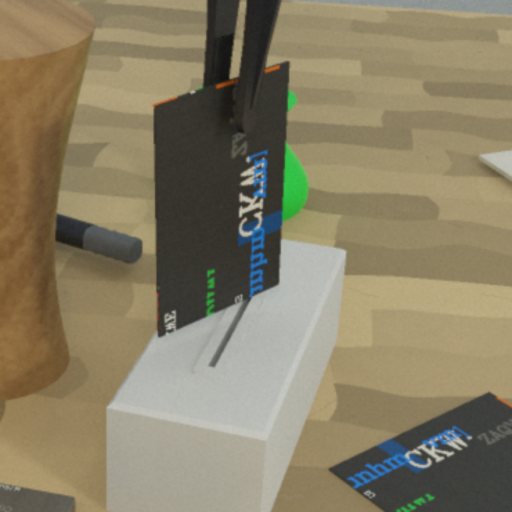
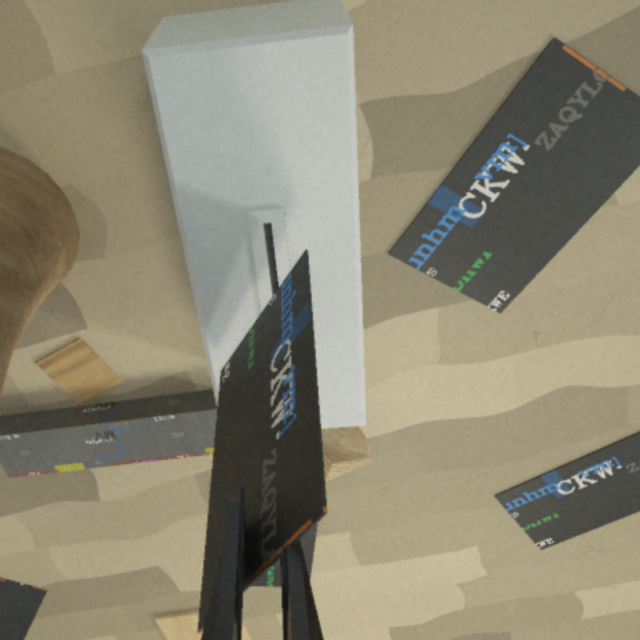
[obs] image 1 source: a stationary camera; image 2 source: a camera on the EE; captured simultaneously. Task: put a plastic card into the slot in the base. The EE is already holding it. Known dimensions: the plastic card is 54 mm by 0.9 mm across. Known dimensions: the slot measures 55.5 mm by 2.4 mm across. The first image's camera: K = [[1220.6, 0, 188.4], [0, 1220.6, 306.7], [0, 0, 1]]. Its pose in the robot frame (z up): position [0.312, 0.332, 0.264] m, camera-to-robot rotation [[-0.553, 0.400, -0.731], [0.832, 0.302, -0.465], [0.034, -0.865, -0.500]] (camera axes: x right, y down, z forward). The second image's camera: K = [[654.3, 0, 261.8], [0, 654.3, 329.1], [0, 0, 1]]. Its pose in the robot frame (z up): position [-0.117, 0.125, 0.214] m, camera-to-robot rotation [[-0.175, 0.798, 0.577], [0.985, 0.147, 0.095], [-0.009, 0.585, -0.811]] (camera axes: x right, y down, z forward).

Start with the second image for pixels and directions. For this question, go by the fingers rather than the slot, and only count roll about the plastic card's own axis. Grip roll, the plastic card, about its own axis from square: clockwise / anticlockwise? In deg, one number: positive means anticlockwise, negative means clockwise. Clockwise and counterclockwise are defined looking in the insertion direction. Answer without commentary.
-28.5
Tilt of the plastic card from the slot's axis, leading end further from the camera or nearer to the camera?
Nearer
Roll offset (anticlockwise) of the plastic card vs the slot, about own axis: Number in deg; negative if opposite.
-35.2
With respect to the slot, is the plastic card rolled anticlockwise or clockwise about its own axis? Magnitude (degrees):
35.2° clockwise
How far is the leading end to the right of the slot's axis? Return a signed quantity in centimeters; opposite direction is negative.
-0.5
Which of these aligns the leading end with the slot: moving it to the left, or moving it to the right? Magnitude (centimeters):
0.5 cm right
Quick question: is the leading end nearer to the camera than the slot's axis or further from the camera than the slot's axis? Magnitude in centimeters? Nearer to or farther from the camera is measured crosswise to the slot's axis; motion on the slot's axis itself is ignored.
0.0 cm
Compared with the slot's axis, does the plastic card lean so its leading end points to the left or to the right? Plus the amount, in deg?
0.3° right
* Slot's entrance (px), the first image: [232, 326]
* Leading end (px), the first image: [220, 310]
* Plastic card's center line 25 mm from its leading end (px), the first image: [221, 249]
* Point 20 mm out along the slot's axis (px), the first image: [236, 276]
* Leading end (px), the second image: [261, 314]
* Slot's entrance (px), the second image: [277, 303]
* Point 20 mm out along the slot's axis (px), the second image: [277, 342]
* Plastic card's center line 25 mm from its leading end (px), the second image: [259, 372]
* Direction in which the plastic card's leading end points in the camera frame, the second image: [0.01, -0.65, 0.76]
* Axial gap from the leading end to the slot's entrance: 0.6 cm
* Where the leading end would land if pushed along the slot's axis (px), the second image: [261, 304]
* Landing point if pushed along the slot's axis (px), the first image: [219, 323]
